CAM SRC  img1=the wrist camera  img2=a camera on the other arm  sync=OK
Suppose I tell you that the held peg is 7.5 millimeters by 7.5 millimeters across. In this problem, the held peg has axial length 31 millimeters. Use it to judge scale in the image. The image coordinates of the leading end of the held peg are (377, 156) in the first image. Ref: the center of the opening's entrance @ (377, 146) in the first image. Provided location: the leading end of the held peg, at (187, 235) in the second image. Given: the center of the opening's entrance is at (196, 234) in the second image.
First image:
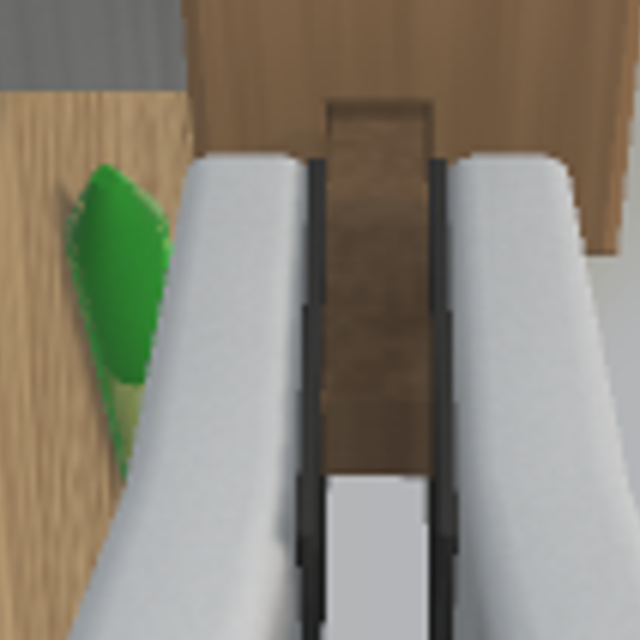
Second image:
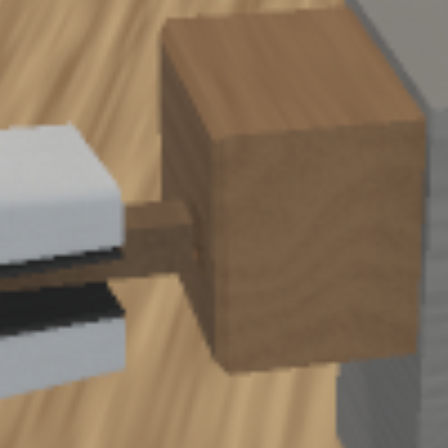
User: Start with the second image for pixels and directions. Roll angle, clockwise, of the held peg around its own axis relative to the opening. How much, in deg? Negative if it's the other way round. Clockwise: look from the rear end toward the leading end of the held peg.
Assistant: 0.0
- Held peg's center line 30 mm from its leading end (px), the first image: (376, 430)
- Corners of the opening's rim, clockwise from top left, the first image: (326, 105), (429, 106), (427, 186), (328, 185)
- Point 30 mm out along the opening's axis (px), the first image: (377, 416)
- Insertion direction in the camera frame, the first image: [0.00, -0.63, 0.78]
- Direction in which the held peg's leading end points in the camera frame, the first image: [0.01, -0.63, 0.78]
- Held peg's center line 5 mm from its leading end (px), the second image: (151, 239)
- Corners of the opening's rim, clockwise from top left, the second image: (190, 194), (202, 221), (202, 274), (190, 247)
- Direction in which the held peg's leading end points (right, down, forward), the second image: [0.95, -0.11, 0.30]
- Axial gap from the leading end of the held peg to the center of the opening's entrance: 1.3 mm
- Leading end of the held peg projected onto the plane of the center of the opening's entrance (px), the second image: (196, 234)
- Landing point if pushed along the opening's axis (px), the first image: (377, 147)
